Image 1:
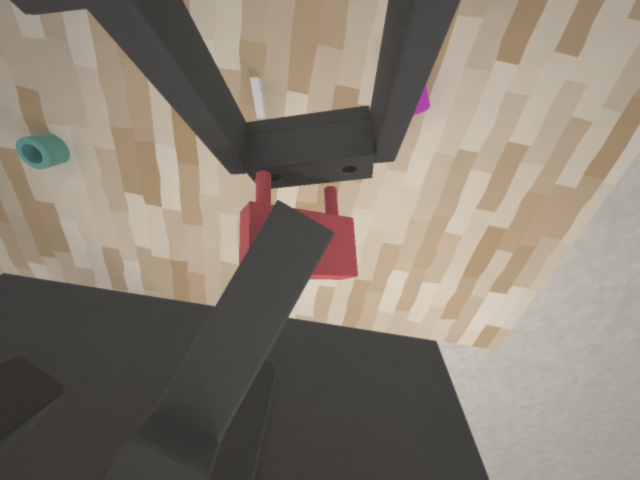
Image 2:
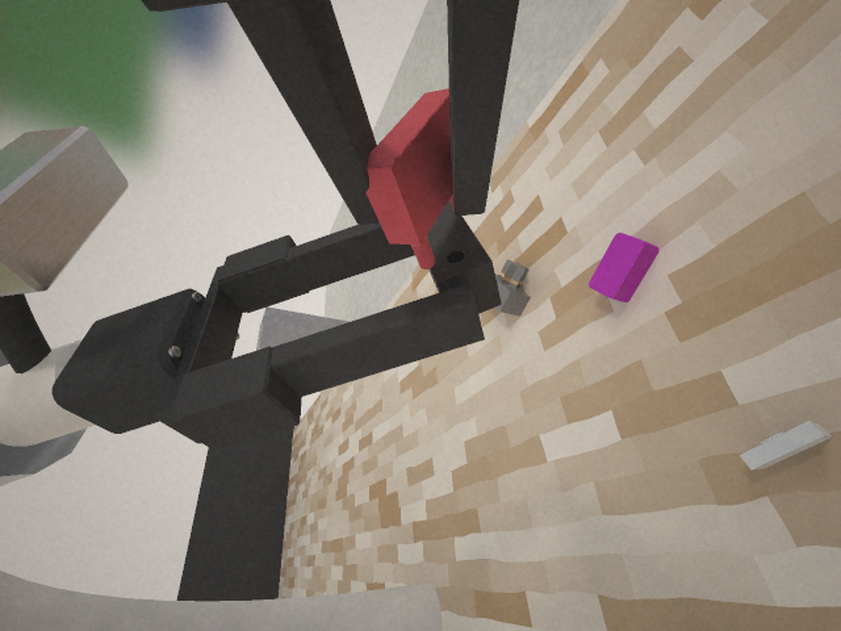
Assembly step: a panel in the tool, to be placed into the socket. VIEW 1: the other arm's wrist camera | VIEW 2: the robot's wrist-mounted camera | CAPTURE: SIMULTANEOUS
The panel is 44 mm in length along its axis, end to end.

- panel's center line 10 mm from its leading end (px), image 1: [299, 201]
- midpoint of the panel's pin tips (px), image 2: [445, 235]
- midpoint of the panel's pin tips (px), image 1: [299, 181]
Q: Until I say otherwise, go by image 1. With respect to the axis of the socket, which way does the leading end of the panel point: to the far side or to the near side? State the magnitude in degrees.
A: 0°
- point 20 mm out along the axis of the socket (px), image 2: [429, 190]
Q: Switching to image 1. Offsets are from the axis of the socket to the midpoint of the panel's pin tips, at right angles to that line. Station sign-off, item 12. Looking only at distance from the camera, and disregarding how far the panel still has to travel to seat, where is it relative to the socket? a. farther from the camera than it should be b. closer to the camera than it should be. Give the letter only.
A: a
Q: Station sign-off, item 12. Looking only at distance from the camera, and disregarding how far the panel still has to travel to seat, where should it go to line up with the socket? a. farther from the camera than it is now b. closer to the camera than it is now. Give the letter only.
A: b
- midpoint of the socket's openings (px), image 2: [443, 233]
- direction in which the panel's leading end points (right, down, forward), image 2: [0.30, 0.64, 0.70]
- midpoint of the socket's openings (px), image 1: [311, 174]
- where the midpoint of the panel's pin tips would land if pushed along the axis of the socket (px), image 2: [446, 240]
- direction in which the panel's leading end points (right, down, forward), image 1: [-0.05, -0.97, 0.24]
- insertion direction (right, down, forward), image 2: [0.30, 0.64, 0.70]
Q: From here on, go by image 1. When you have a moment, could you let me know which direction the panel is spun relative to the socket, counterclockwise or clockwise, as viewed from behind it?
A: Clockwise
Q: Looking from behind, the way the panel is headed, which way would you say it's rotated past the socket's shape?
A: Clockwise.
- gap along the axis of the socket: 2.7 mm
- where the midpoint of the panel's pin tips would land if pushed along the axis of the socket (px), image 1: [298, 175]
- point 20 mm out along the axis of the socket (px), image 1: [313, 216]
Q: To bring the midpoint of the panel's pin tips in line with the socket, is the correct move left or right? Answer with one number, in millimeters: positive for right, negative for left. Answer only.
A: 5.7
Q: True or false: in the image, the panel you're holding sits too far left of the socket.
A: True
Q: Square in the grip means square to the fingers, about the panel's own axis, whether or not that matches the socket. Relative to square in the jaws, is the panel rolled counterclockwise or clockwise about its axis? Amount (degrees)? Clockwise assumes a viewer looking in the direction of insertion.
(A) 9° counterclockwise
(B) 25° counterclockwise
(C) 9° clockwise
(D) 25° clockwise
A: D
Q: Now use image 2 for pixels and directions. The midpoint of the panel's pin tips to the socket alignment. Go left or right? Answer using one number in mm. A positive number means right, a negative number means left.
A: -0.6
